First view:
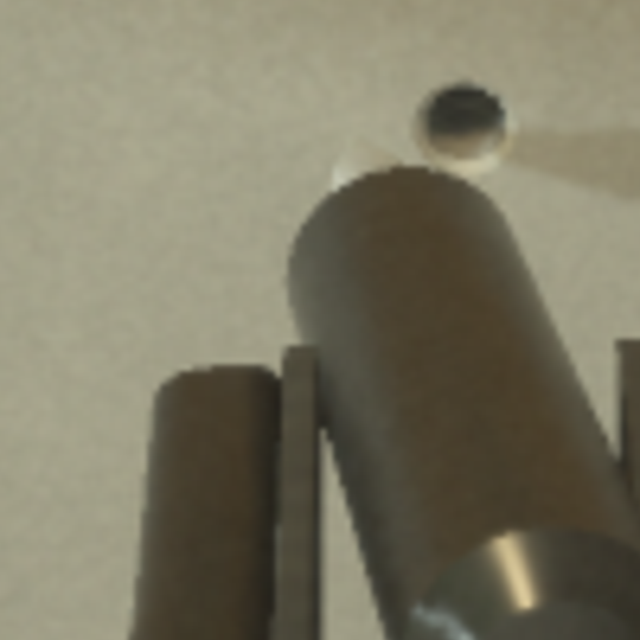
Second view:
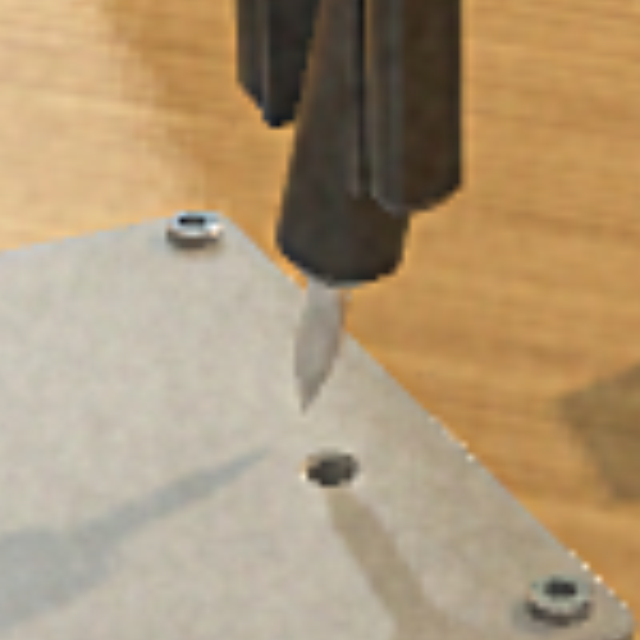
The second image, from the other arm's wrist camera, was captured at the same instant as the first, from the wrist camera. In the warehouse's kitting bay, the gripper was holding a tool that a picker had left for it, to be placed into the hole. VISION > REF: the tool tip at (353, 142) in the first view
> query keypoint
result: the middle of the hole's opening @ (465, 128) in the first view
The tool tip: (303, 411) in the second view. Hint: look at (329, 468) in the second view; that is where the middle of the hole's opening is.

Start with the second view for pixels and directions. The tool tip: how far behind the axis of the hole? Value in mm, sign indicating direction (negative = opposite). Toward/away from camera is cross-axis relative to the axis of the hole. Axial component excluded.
+5.5
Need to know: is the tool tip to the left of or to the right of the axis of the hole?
Left
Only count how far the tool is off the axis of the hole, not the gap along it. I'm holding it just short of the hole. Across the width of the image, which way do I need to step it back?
To the right.
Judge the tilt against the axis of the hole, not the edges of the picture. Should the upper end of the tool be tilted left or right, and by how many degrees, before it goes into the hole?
Left, 9 degrees
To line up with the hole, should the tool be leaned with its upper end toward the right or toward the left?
Its upper end should be leaned toward the left.
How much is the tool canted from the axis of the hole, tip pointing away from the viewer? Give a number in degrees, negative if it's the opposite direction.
+4
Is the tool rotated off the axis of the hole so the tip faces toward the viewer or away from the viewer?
Away
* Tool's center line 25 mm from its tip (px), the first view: (426, 338)
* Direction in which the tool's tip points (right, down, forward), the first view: [-0.09, -0.27, 0.96]
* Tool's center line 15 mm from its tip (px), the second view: (332, 273)
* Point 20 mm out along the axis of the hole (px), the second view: (334, 269)
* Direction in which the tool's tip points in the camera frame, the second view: [-0.21, 0.82, 0.52]
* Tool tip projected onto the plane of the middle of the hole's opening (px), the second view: (303, 435)
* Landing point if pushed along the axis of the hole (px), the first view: (353, 120)
